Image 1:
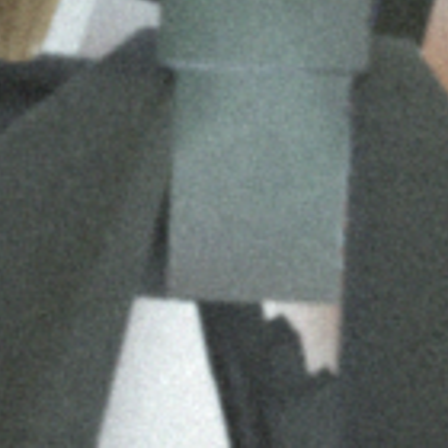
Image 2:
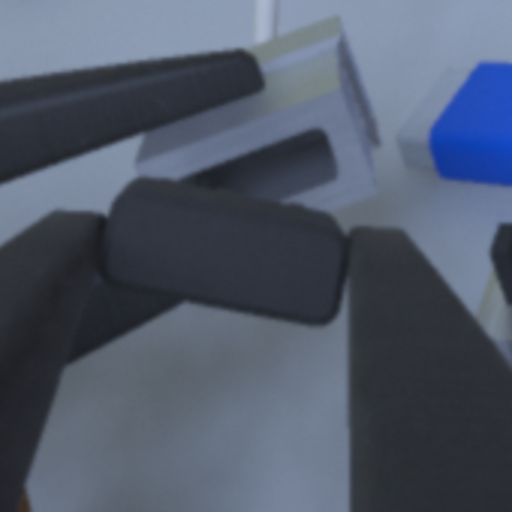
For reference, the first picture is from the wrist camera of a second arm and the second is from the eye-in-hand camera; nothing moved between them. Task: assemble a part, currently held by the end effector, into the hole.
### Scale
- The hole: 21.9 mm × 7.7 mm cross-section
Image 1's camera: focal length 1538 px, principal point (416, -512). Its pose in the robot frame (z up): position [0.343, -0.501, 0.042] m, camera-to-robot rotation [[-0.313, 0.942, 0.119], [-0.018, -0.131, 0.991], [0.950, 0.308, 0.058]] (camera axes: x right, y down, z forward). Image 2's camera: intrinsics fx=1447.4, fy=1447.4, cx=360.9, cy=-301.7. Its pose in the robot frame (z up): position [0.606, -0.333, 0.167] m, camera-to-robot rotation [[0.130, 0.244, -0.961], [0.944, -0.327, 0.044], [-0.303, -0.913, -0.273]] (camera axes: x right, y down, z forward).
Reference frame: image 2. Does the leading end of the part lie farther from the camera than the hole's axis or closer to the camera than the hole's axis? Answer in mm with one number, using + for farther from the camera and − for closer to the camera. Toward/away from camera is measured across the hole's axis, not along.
+1.3
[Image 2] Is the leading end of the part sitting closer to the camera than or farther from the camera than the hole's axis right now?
Farther
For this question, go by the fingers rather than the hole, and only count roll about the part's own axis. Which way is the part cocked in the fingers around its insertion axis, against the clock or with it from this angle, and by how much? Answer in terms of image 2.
With the clock, 8°
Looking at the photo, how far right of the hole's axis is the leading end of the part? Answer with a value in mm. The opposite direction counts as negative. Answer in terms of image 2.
-3.3
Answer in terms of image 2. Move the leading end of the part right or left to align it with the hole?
Right
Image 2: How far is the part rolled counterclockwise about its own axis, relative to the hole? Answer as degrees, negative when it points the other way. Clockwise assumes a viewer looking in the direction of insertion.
-32
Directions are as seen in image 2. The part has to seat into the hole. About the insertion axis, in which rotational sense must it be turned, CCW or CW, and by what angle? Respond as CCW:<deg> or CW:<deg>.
CCW:32
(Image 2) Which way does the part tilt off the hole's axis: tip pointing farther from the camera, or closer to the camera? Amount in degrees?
14° farther
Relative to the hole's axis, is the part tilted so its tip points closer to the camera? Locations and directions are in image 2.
No
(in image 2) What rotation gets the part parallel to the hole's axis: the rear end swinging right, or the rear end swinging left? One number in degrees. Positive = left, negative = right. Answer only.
+1
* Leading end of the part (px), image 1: (261, 336)
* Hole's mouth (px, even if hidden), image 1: (267, 204)
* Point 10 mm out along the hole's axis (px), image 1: (262, 297)
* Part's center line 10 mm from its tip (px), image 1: (279, 418)
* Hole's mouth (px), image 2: (256, 179)
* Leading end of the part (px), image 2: (227, 218)
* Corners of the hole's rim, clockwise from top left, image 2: (169, 181), (323, 124), (342, 177), (189, 235)
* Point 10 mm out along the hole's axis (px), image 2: (254, 205)
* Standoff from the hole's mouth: 11.6 mm
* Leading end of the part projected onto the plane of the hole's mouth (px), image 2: (231, 187)
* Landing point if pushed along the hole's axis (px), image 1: (266, 226)
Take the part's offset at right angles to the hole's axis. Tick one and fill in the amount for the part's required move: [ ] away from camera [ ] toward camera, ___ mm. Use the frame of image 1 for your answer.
Away from camera, 3.5 mm
